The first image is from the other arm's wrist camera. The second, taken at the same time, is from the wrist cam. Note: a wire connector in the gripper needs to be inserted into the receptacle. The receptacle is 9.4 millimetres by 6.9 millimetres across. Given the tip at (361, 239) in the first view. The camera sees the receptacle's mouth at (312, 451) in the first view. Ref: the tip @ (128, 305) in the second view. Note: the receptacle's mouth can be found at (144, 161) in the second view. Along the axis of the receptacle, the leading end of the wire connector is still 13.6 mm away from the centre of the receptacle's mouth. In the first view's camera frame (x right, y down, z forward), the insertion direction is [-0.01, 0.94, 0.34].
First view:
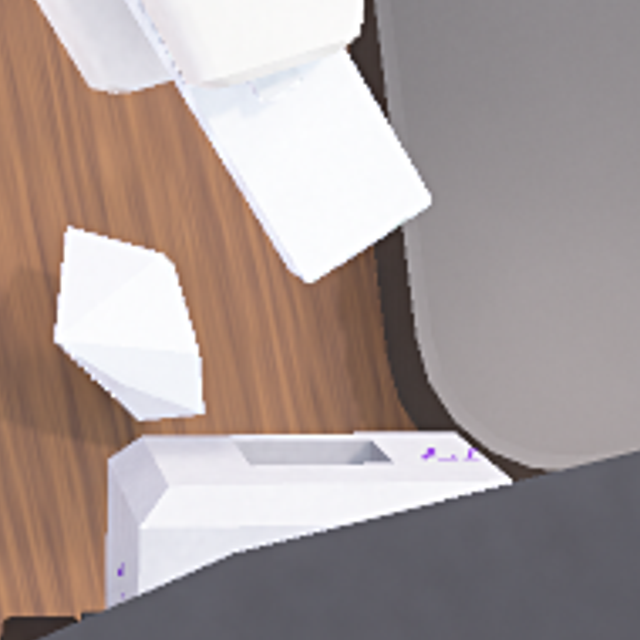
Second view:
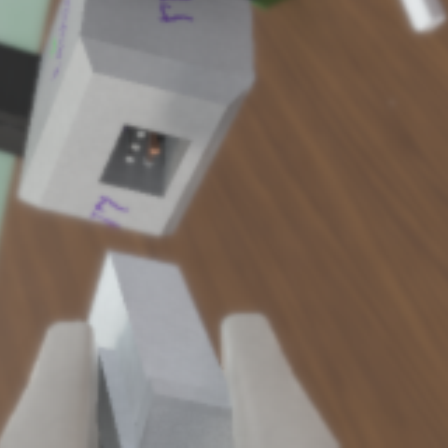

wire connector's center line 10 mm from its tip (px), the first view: (278, 100)
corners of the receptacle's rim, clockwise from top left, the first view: (232, 440), (370, 438), (396, 463), (250, 465)
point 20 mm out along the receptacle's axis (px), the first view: (327, 133)
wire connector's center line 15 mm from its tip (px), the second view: (159, 405)
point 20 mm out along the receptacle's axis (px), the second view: (131, 363)
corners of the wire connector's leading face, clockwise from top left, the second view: (108, 249), (176, 264), (148, 361), (79, 347)
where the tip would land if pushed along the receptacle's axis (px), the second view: (137, 177)
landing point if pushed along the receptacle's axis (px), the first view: (349, 451)

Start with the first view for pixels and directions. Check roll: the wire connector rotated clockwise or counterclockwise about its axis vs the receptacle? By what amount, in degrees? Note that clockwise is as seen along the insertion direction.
clockwise, 1 deg

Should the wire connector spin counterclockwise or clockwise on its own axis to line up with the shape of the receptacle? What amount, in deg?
counterclockwise, 1 deg

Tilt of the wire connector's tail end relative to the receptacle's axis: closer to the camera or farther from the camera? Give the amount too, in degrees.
closer, 5 deg

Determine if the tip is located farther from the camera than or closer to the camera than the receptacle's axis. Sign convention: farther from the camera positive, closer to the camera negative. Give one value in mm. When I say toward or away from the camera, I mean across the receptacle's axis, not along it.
0.6
